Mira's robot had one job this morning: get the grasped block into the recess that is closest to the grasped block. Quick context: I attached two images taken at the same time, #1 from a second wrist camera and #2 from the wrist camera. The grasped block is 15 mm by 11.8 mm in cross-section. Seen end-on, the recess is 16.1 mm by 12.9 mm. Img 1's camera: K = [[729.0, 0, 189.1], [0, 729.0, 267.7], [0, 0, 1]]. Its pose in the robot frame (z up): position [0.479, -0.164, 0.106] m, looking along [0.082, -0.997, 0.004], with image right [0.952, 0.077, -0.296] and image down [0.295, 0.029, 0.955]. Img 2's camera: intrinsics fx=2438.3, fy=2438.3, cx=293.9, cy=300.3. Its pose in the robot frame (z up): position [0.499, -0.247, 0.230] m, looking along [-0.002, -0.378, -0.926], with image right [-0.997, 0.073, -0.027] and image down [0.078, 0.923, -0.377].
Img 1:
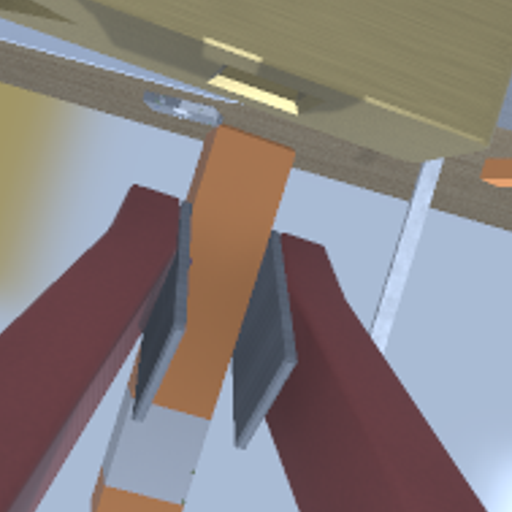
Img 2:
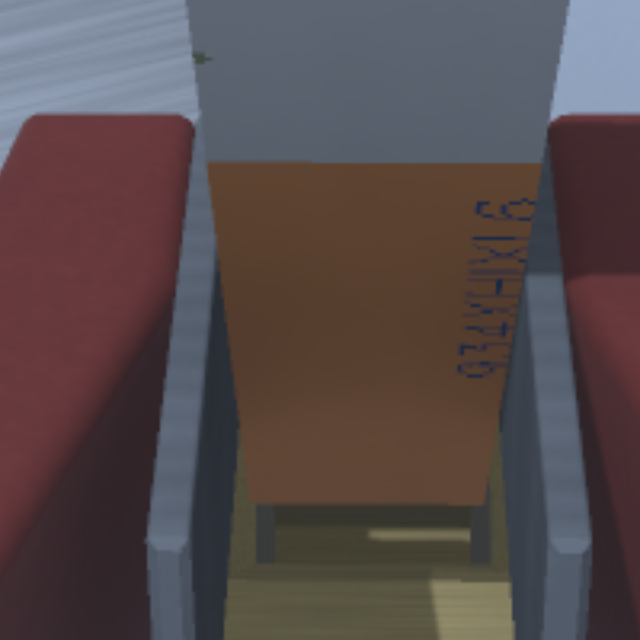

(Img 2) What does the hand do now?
It's lined up and straight, so slide it straight in.
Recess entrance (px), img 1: x=263, y=91
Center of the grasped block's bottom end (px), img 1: x=251, y=139
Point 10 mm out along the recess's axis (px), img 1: x=247, y=142
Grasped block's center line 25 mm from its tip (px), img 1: x=210, y=266
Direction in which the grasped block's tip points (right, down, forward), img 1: [0.30, -0.95, 0.00]
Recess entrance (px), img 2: x=373, y=465
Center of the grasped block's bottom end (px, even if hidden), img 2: x=366, y=420
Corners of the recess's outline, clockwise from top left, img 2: x=258, y=376, x=489, y=377, x=492, y=557, x=254, y=555
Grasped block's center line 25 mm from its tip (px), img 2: x=369, y=272
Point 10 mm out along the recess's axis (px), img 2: x=374, y=417
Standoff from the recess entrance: 9.2 mm
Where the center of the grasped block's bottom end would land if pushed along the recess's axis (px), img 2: x=366, y=465
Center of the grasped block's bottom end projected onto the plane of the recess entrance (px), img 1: x=265, y=92
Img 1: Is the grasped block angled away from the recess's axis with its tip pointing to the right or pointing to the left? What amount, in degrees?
0 degrees
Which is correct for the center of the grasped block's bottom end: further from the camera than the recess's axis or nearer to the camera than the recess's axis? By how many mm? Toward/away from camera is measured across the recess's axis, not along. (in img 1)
0.1 mm further
